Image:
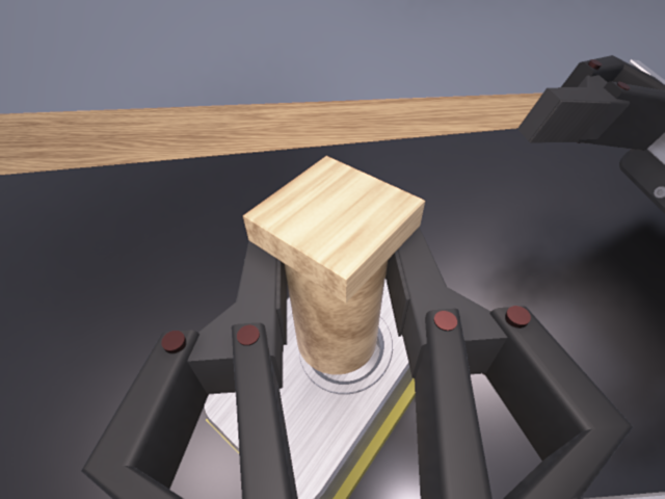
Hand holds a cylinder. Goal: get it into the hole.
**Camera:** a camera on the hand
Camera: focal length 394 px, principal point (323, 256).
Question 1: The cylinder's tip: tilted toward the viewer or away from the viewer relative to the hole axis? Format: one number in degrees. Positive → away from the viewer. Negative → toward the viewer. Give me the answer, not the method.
-5
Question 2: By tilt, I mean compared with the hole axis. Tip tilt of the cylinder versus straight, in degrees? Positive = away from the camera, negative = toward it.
-5°
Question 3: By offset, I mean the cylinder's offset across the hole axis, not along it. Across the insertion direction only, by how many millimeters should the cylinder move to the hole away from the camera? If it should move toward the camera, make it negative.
+9.2 mm
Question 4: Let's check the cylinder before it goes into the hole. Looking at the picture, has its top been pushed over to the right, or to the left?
Right
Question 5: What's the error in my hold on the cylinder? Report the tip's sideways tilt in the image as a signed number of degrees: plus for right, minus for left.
-11°
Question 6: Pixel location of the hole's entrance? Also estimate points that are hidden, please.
(344, 344)
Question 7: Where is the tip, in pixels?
(336, 340)
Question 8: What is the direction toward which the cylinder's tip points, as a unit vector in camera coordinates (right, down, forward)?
[0.03, 0.67, 0.74]
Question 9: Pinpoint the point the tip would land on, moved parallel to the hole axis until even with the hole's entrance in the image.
(347, 366)
